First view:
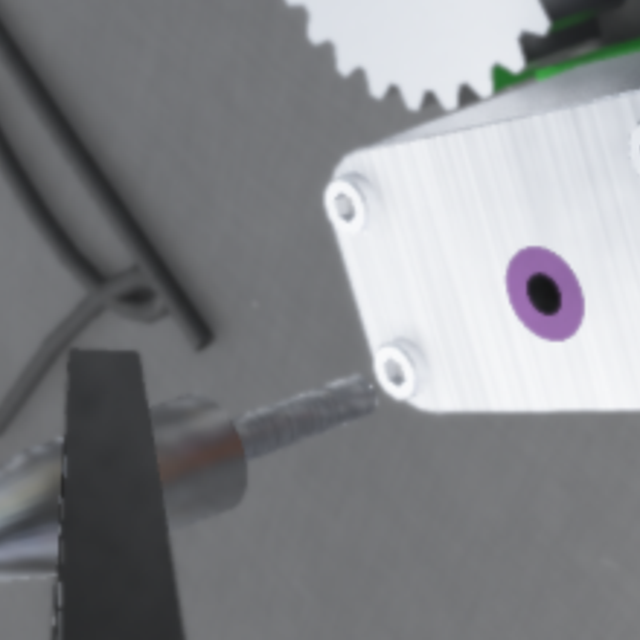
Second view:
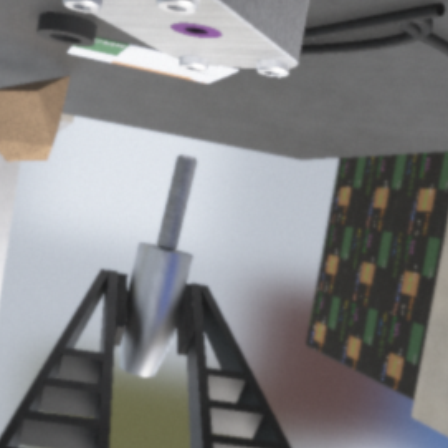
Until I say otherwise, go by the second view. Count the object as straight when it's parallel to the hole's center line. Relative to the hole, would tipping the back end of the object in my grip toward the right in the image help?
Yes
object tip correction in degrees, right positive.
-3.7
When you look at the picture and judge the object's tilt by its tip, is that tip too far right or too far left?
The tip is too far right.
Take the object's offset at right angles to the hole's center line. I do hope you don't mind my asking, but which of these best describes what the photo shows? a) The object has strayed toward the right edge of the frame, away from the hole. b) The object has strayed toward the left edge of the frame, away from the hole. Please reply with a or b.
a
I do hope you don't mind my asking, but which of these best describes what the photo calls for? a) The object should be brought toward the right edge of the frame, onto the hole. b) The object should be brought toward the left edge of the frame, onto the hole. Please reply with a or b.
b
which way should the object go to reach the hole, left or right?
left
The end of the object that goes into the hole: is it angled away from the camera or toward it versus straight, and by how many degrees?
Toward the camera, 2.0°
